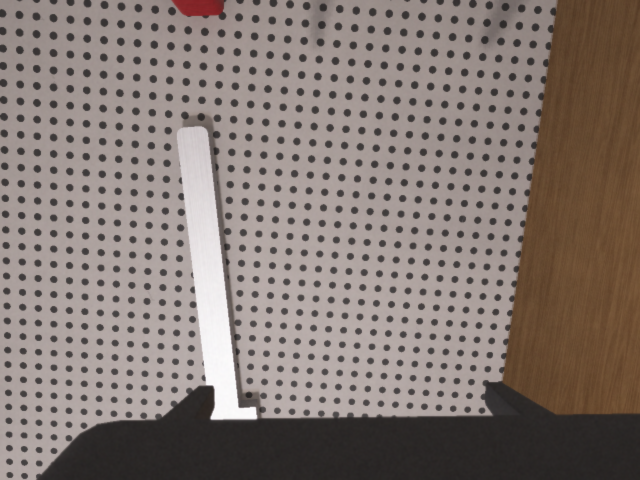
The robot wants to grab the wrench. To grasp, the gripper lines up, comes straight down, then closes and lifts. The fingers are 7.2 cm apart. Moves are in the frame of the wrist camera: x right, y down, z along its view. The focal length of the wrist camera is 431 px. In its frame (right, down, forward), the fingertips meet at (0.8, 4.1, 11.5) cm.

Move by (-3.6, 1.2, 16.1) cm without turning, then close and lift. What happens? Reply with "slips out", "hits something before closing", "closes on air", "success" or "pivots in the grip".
hits something before closing

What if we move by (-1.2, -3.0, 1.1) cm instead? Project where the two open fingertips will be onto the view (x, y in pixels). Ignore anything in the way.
(183, 278) and (429, 276)

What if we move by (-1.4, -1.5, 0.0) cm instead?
(162, 338) and (433, 336)

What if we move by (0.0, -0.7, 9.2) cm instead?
(261, 311) and (412, 310)

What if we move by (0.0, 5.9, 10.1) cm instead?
(264, 441) and (407, 439)

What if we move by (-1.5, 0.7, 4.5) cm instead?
(204, 370) and (398, 368)
